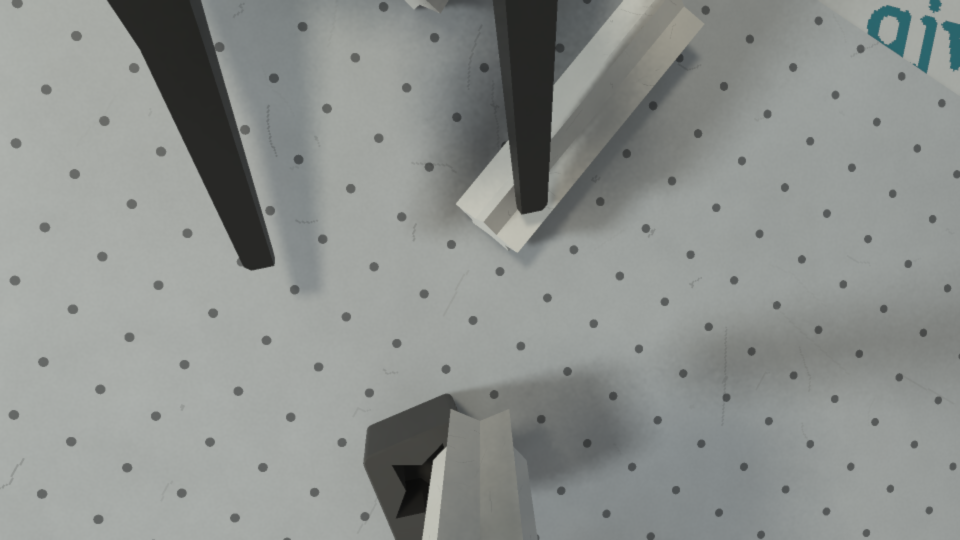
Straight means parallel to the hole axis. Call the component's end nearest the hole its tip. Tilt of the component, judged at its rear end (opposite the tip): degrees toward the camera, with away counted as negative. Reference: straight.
-6°

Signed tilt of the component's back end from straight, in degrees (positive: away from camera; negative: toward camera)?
+6°

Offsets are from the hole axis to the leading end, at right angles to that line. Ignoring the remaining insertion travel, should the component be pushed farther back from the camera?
Yes.

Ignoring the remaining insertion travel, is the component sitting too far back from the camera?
No.

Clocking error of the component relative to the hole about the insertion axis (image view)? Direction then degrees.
CW 21 deg

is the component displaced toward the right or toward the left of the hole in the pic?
toward the right

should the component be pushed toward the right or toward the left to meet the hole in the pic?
toward the left

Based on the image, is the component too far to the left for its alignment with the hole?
No

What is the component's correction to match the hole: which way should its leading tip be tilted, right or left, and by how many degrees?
Left, 9 degrees

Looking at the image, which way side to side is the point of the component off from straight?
Right
